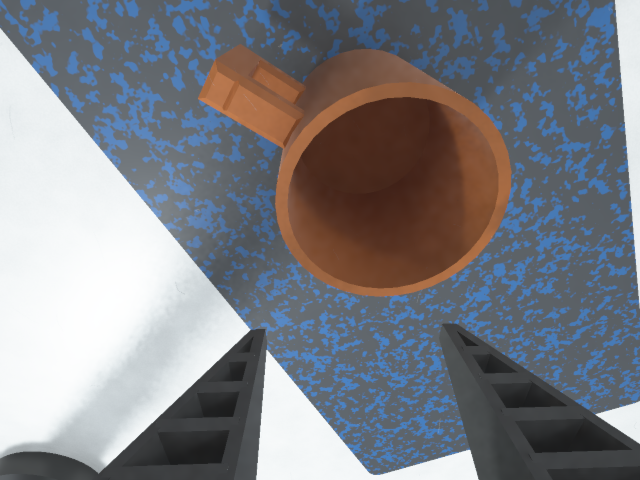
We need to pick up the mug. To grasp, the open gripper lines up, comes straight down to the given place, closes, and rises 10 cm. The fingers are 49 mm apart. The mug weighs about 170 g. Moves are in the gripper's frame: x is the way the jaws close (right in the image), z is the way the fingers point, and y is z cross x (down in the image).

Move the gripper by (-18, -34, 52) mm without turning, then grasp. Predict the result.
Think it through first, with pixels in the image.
Open fingertips: (219, 159) and (359, 155)
Their height above the table: 50 mm
Way in: clear.
The fingers overlap it by 29 mm from their tips.
Width at the pads: 6 mm
Once gripped, the pads press on it about 5° from head-on.
Weight: about 170 g
Center of mass: (358, 146), 27 mm horizontally from the middle of where it's gripped
The pads can hold that.
Answer: It's held firmly, and lifts cleanly.
